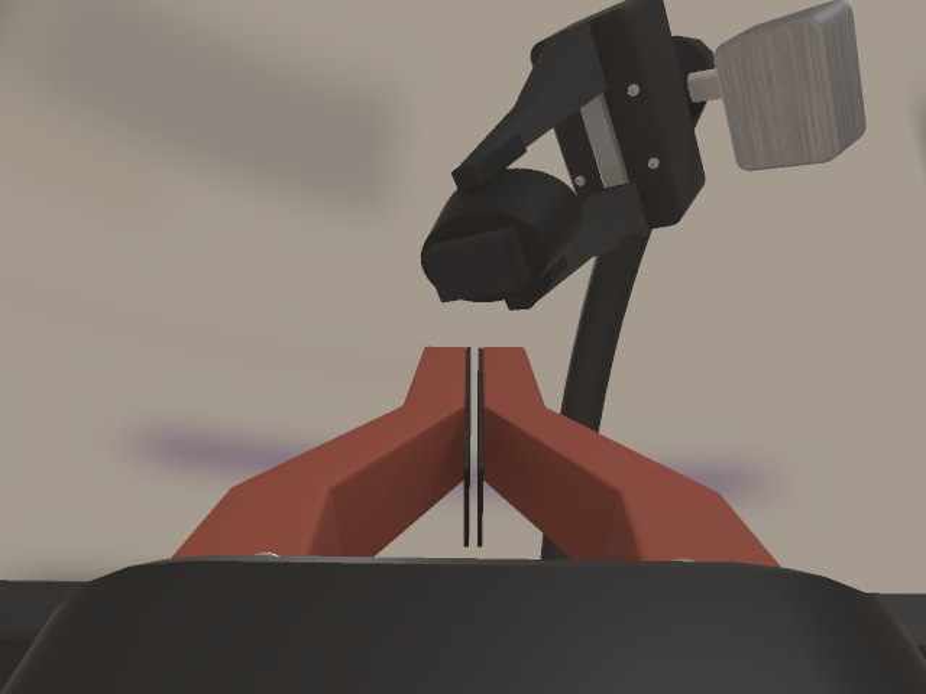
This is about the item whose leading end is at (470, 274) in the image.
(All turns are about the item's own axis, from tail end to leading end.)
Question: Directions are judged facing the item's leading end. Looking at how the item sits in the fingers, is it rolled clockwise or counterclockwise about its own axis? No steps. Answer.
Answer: Clockwise
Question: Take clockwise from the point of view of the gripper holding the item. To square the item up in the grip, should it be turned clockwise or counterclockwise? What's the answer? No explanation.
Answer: Clockwise
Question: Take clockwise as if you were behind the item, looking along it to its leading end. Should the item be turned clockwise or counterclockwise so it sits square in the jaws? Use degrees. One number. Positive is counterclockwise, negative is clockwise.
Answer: -3
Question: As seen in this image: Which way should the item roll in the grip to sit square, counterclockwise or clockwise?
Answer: Counterclockwise
